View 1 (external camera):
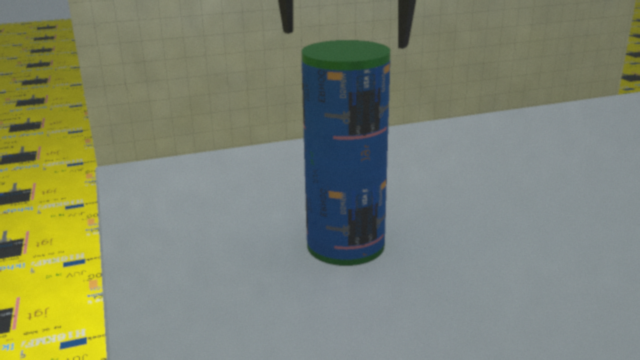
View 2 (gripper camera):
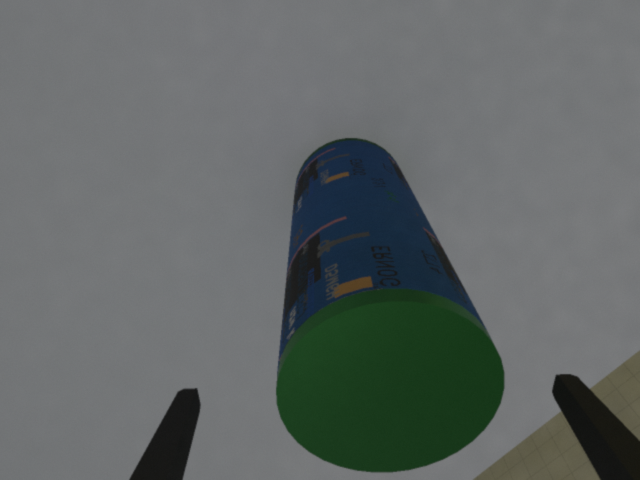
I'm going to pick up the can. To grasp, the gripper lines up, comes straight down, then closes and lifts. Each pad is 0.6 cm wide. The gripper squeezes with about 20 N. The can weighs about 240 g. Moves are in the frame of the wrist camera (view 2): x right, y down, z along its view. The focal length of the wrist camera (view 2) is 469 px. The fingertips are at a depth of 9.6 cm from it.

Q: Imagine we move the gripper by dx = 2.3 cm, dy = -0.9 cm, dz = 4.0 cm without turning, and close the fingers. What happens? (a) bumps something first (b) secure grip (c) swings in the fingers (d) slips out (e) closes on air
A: a

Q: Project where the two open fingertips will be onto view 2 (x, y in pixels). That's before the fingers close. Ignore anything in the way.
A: [314, 320] and [565, 310]

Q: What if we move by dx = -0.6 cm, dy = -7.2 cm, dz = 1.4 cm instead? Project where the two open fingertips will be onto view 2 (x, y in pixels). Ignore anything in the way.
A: [187, 73] and [497, 60]

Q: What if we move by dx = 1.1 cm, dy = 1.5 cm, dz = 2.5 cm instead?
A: [265, 421] and [546, 411]

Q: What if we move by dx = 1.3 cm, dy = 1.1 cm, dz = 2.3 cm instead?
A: [273, 407] and [558, 396]

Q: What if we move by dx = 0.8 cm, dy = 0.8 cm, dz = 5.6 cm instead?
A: [267, 362] and [491, 354]
